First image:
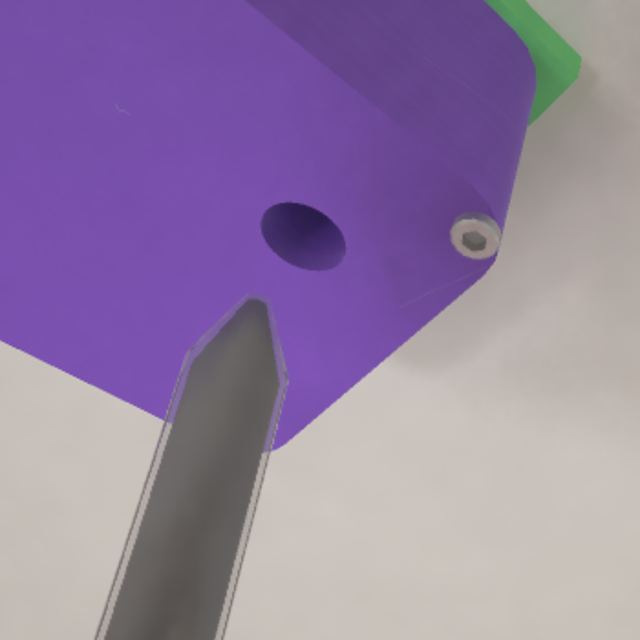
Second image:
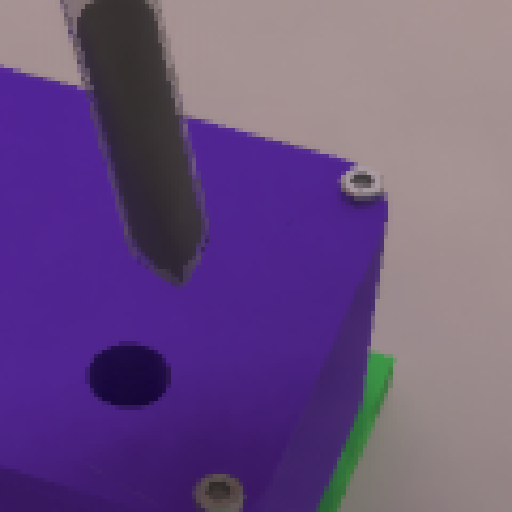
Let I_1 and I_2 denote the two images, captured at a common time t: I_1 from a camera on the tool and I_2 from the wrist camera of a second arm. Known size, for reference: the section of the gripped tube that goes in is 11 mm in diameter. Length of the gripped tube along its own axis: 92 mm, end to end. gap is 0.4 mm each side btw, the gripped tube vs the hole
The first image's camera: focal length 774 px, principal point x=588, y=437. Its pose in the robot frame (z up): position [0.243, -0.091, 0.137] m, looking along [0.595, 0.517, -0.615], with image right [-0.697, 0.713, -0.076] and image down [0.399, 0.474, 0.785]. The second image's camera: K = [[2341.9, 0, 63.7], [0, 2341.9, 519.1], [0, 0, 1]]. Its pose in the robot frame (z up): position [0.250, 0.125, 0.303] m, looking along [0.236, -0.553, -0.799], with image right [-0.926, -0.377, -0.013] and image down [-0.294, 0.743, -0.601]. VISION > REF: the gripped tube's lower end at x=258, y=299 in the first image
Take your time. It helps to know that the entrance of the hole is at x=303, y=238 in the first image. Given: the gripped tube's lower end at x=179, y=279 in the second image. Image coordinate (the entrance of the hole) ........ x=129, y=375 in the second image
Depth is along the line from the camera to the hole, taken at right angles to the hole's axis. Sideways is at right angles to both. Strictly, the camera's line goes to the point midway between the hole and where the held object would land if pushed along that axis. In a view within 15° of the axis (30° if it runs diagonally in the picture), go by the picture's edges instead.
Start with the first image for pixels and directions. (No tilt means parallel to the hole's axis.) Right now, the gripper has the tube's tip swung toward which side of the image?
Left
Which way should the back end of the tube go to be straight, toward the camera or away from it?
Toward the camera, by 8.6°.
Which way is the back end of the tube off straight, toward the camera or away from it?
Away from the camera, by 8.6°.
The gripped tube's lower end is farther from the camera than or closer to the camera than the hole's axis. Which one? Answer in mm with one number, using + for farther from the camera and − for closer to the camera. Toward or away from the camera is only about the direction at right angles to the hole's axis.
-6.4
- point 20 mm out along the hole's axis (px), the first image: x=255, y=337
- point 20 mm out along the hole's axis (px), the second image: x=130, y=278
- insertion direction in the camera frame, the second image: [0.01, 0.60, 0.80]
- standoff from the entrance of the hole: 19.6 mm
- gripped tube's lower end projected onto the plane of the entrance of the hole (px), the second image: x=175, y=373
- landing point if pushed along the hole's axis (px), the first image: x=307, y=201
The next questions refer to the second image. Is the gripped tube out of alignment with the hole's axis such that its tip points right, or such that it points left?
right
